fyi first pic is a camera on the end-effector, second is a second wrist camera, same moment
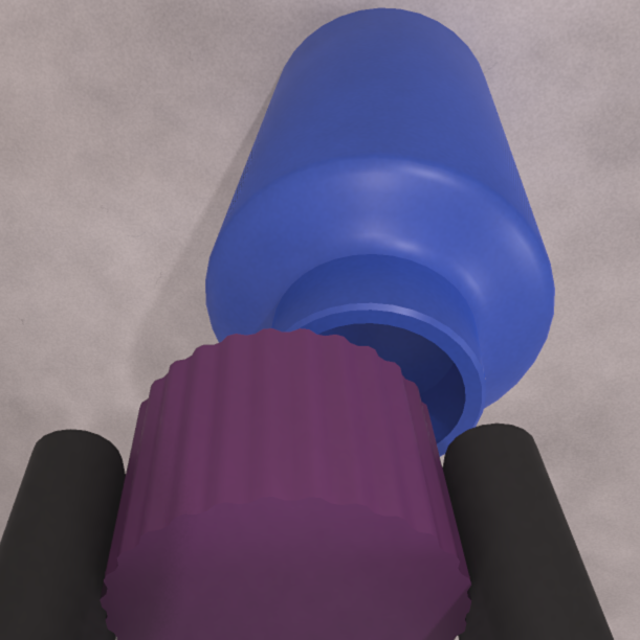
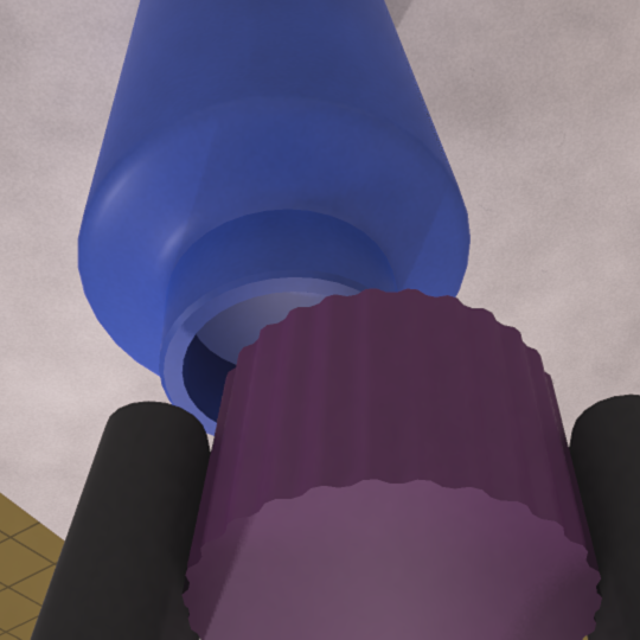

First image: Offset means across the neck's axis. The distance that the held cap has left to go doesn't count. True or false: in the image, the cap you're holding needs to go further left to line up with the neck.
False
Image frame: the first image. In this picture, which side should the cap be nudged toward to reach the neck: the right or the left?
It should be nudged toward the right.
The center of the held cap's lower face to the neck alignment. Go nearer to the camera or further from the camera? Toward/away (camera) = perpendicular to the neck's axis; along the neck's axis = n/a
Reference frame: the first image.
Nearer
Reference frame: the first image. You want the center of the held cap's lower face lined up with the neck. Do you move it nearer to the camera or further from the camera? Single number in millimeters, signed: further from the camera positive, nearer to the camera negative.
-0.9
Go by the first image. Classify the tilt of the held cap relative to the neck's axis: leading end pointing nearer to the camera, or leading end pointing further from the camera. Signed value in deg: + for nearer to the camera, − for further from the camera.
+1
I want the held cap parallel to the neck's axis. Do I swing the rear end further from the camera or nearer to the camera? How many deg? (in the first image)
Nearer, 1 degree
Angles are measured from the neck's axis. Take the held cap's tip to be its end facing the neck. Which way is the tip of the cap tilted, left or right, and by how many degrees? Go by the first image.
Left, 8 degrees
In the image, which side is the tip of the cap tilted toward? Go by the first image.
Left
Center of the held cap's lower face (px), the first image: (282, 441)
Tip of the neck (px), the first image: (370, 396)
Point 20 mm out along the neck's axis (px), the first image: (367, 516)
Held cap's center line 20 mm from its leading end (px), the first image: (285, 585)
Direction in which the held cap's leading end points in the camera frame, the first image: [0.01, -0.54, 0.84]
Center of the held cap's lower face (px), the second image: (388, 415)
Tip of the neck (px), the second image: (287, 369)
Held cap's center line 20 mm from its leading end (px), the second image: (391, 579)
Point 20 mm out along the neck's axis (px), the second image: (297, 512)
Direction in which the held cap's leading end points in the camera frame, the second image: [0.01, -0.54, 0.84]
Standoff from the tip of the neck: 9.3 mm
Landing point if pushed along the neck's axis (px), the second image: (376, 357)
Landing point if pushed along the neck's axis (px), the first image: (291, 391)
